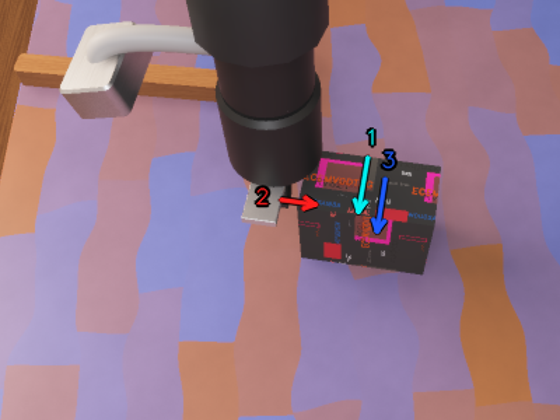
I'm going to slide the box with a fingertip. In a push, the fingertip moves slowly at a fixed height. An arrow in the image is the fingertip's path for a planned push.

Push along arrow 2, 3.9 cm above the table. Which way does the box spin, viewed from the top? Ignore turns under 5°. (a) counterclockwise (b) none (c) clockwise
b
